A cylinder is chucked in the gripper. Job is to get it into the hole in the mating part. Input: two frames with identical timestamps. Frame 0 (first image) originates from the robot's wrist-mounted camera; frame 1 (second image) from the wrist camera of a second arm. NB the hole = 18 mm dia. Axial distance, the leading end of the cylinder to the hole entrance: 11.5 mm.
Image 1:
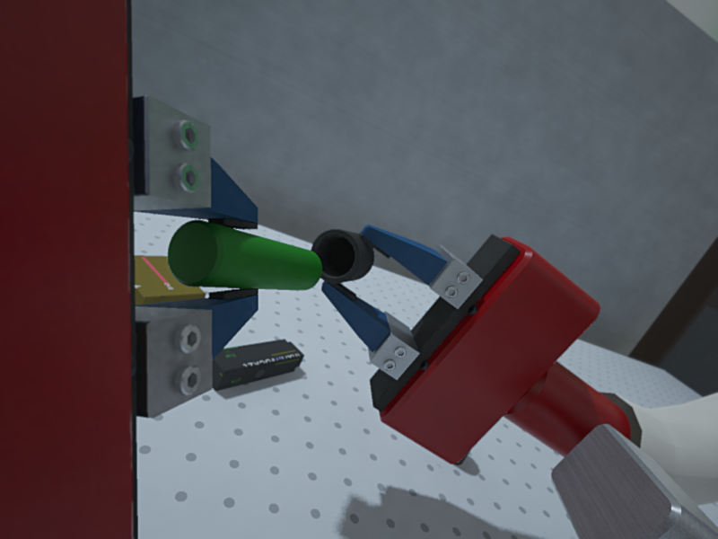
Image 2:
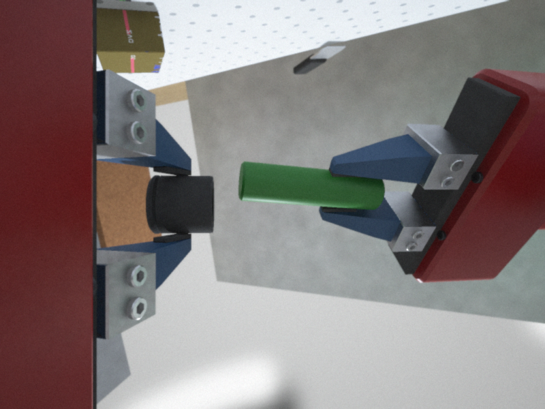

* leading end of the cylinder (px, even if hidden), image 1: (303, 269)
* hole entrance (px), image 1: (334, 256)
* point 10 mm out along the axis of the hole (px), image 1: (326, 256)
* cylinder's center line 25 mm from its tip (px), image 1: (272, 265)
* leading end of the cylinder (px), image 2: (240, 180)
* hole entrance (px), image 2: (213, 204)
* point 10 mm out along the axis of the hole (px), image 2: (237, 204)
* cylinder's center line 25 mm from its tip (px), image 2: (295, 185)
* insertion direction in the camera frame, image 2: [-0.99, 0.00, -0.15]
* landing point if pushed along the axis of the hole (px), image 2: (213, 180)
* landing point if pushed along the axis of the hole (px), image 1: (314, 269)
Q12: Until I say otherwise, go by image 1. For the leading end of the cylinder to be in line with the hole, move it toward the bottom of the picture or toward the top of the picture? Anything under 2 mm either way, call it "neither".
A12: up
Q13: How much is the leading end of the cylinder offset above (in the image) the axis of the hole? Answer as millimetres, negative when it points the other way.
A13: -5.5
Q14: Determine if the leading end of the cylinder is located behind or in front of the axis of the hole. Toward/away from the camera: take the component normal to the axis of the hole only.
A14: behind
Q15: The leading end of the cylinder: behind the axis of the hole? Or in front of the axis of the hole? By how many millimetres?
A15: behind, 9.5 mm
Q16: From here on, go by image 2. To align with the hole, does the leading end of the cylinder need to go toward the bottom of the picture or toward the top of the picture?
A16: down
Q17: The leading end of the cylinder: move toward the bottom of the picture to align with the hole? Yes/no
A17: yes
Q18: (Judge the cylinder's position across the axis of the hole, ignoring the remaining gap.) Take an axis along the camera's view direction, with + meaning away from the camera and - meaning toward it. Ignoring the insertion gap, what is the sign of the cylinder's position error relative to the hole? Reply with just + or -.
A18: +
